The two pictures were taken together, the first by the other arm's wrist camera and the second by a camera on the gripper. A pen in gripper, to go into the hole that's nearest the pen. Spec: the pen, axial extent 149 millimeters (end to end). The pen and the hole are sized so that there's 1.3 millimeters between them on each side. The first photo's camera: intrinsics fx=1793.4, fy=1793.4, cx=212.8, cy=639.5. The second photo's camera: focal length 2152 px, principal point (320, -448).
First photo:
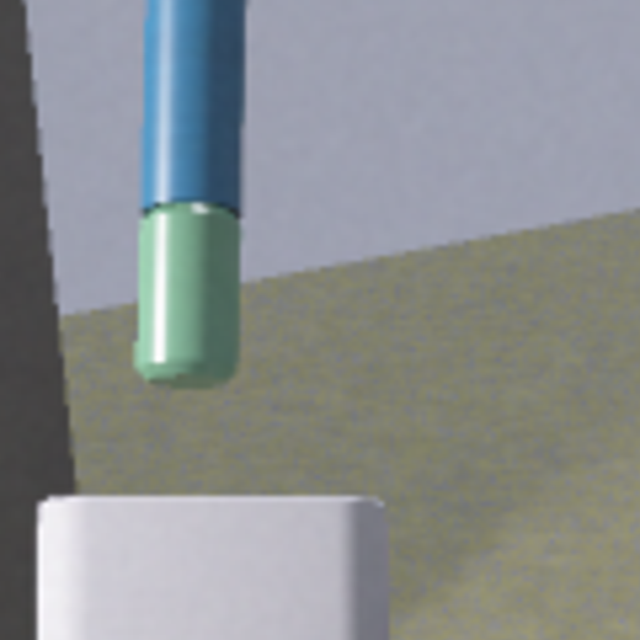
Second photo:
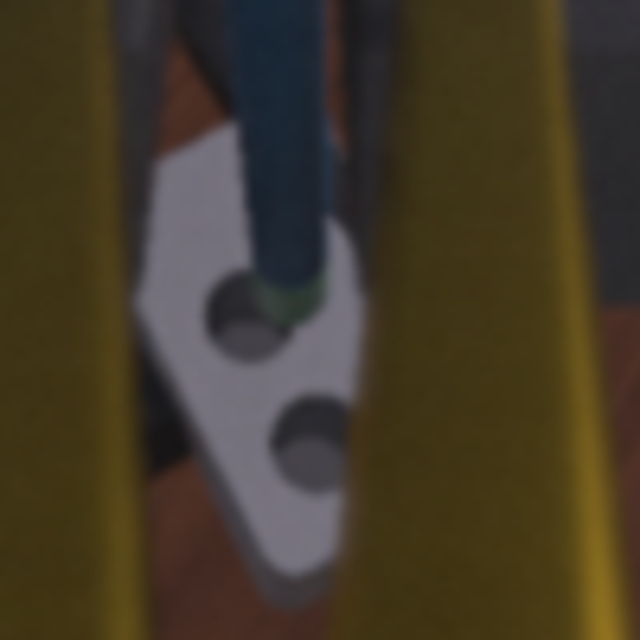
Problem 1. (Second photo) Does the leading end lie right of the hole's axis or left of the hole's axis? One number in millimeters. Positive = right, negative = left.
+4.8

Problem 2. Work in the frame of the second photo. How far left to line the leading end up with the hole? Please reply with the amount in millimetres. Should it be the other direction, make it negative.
+4.8

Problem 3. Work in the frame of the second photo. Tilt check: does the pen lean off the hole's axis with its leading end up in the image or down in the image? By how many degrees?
1.3 deg down

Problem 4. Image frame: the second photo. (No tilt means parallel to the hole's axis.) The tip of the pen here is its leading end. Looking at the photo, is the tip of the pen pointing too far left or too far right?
It's pointing too far right.

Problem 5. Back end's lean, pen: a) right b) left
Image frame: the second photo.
b
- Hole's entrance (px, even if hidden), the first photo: (231, 537)
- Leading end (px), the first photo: (187, 382)
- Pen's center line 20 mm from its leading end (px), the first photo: (192, 156)
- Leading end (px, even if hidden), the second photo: (291, 290)
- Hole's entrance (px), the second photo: (250, 315)
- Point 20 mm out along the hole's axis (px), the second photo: (251, 269)
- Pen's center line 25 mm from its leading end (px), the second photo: (287, 221)
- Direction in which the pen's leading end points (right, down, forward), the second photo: [0.01, 0.58, 0.82]
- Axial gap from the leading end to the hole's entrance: 14.2 mm
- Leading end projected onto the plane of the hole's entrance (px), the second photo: (289, 321)
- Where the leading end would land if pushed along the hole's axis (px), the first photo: (187, 542)
